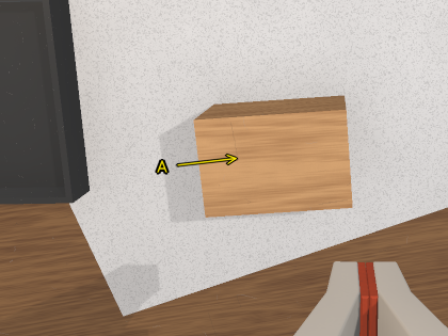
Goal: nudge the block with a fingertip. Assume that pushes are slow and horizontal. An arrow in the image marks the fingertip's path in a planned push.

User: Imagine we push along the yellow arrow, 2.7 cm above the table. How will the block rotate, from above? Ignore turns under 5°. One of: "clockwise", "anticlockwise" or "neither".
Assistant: neither

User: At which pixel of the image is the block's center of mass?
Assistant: (279, 152)

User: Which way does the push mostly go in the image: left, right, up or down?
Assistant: right
